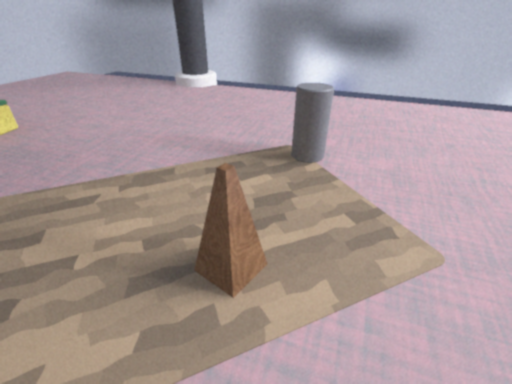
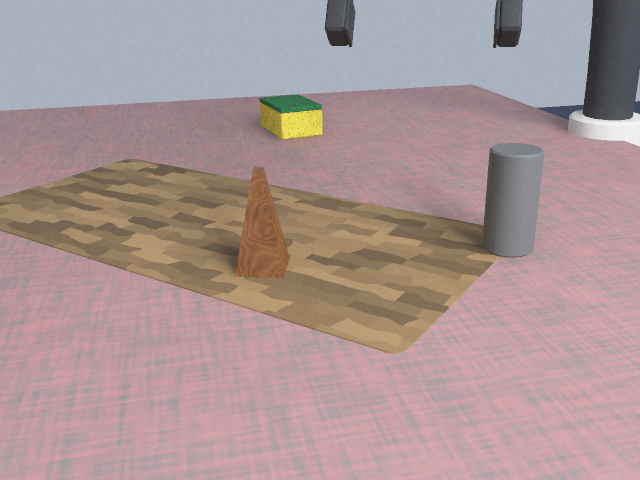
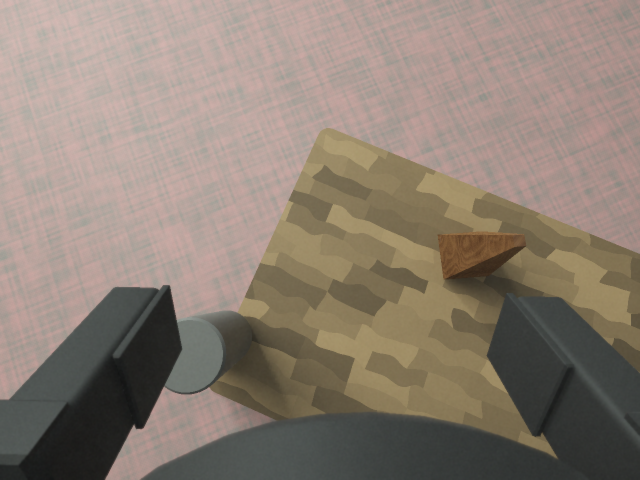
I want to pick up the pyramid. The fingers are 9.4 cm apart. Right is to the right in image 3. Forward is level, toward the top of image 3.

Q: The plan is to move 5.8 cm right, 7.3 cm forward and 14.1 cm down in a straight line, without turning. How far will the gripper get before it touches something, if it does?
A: About 10.8 cm
